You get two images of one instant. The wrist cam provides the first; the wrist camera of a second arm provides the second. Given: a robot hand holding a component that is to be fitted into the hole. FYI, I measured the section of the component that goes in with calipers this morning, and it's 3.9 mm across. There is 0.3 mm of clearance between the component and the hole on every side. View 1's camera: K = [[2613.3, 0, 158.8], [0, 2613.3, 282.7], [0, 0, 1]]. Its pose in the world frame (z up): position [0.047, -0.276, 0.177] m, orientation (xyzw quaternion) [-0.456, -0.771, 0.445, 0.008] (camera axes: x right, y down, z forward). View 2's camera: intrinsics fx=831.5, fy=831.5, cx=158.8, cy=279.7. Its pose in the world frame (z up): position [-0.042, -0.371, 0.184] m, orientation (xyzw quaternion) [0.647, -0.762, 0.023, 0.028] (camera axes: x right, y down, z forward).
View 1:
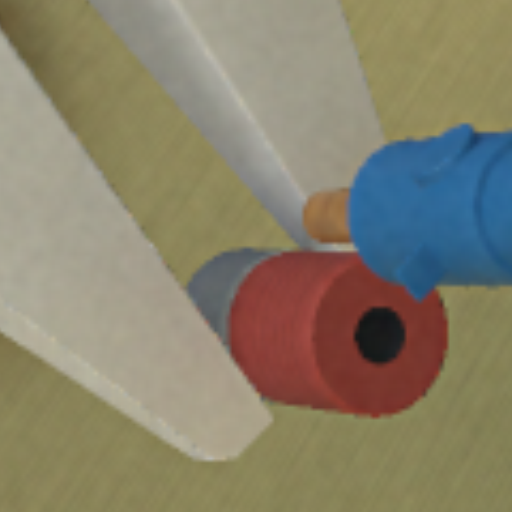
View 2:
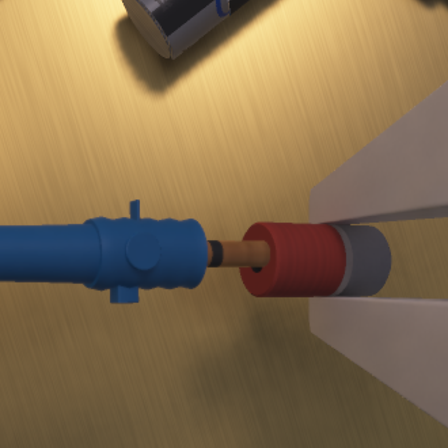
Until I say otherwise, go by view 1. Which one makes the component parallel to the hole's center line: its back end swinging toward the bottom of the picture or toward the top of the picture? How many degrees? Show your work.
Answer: Tip at (325, 216)
20 mm back along its center line: (472, 210)
If it were straight, that would be at (473, 218)
The difference has a component of 7.7 px toward the top of the picture
At about 15.44 px/mm, that's 7.7 / 15.44 = 0.5 mm
Its back end leans asin(0.5 / 20) = 1° that way, so its tip points toward the bottom of the picture
Answer: down, 1 deg

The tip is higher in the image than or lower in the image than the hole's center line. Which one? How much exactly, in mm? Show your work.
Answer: Tip at (325, 216), hole at (380, 335)
Gap along the axis ≈ 6.5 mm
Pushed straight in, it lands at (282, 216)
Its miss has a component of 113.9 px toward the top of the picture
Scale that way ≈ 13.38 px/mm
Offset = 113.9 / 13.38 = 8.5 mm
Answer: higher, 8.5 mm

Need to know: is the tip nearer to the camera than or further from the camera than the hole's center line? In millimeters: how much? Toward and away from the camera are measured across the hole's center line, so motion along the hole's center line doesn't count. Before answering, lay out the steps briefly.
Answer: View 1: tip at (325, 216), hole at (380, 335)
View 2: tip at (263, 253), hole at (256, 259)
Let g be the gap along the axis, d the offset away from view 1's camera, and s the offset downward in view 1
s ≈ -8.5 mm
In view 1 it looks -4.7 mm out along the axis: 0.5 g + 0.87 d + 0.04 s = -4.7
In view 2 it looks -0.9 mm out along the axis: 0.85 g + 0.36 d + 0.39 s = -0.9
Solving: g = 6.6 mm, d = -8.8 mm
Answer: nearer, 8.8 mm

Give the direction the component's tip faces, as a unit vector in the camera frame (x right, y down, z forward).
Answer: [-0.42, 0.00, 0.91]

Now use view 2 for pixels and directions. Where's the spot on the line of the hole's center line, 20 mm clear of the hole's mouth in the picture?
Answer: (145, 258)

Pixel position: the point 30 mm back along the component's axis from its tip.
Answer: (71, 253)

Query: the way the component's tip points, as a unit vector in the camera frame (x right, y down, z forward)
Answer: [0.89, -0.01, 0.45]

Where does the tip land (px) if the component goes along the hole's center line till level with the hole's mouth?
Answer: (300, 254)

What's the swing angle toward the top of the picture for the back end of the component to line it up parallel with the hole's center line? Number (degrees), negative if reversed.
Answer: +1
